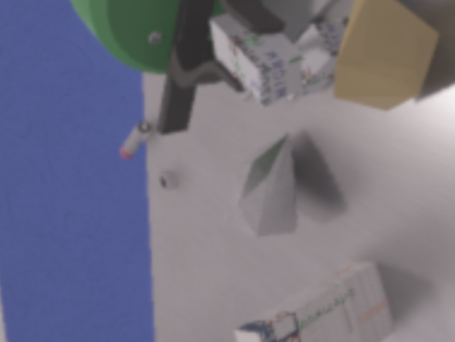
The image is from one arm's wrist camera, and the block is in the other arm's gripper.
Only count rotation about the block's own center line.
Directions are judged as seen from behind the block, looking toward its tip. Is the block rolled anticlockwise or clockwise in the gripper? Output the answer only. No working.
Clockwise
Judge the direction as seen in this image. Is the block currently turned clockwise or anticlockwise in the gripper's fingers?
Anticlockwise
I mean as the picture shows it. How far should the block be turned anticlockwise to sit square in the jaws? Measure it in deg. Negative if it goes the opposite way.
-20.0
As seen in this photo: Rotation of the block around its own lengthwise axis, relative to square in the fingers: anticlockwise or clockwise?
Anticlockwise
